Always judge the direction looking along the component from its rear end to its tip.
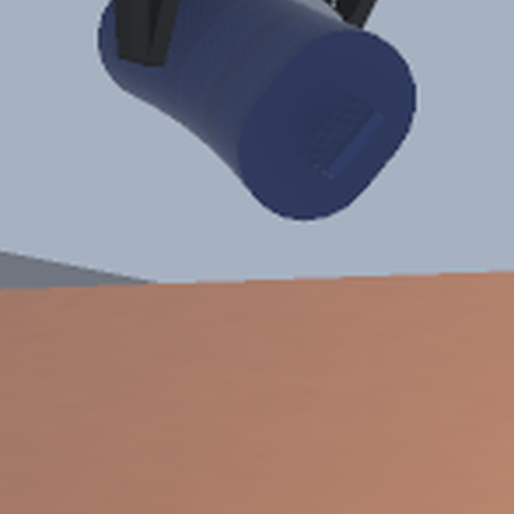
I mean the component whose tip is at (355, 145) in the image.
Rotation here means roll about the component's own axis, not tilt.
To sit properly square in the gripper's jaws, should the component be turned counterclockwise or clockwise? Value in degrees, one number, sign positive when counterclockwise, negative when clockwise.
-23
